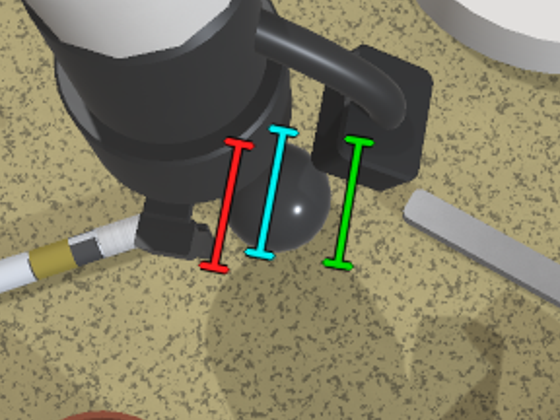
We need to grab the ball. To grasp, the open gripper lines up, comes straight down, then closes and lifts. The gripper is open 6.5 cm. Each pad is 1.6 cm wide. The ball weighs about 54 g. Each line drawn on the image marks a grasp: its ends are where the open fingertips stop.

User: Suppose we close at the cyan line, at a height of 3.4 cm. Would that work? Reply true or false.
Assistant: true
